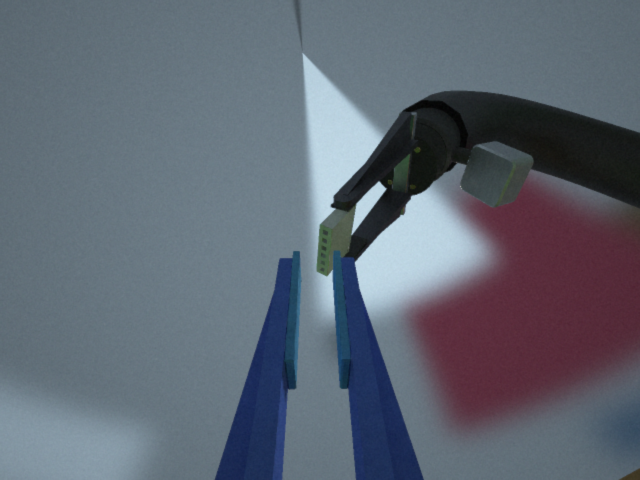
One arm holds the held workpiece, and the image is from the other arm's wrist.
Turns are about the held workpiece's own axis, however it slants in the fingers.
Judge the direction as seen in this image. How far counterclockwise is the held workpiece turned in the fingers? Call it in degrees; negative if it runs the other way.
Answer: -8
